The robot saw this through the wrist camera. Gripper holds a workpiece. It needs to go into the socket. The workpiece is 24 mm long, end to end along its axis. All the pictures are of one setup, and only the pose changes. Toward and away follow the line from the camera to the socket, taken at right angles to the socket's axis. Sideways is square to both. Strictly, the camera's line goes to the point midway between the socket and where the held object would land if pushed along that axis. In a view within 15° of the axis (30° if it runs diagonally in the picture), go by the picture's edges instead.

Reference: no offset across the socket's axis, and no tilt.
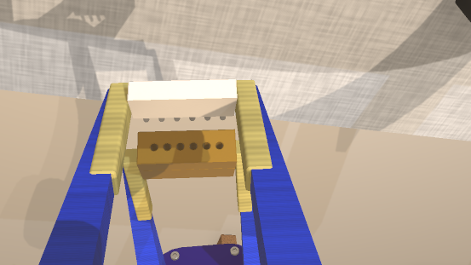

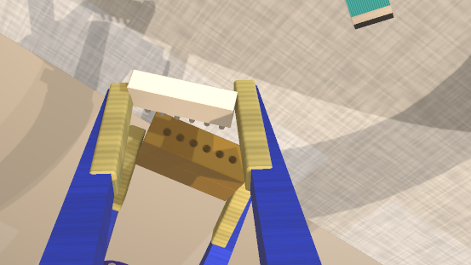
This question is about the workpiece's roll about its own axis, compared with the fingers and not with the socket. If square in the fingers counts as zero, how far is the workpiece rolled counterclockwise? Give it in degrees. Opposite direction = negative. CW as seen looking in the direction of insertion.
-15.0
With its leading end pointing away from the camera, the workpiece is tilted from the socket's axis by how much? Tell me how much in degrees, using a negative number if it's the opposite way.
10.7

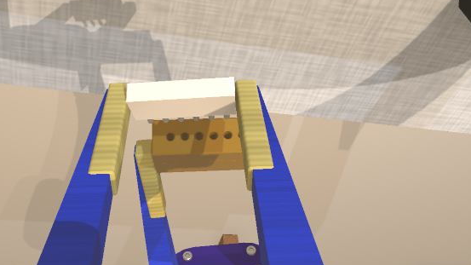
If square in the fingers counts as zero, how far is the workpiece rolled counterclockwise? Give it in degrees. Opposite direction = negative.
0.0
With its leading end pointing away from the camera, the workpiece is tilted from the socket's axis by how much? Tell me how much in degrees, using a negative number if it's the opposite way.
-0.5
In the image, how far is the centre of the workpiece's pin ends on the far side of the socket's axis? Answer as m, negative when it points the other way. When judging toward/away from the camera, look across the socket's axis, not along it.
0.002

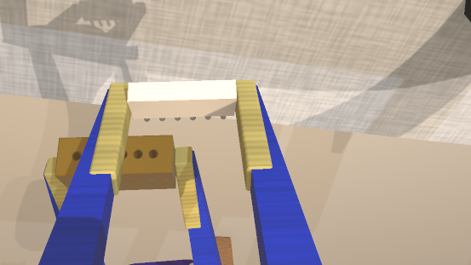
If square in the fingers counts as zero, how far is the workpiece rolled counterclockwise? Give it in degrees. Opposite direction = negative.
0.0
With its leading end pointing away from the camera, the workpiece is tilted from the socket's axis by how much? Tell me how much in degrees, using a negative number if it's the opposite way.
1.1
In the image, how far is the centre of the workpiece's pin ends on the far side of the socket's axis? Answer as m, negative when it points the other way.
0.003

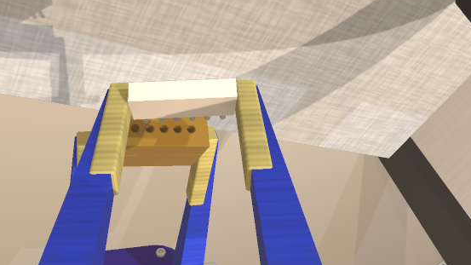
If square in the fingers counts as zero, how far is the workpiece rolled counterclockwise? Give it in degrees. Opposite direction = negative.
1.1
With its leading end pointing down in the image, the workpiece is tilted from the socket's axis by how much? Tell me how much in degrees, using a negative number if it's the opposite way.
-2.7
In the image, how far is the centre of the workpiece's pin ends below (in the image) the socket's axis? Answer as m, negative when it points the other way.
0.001
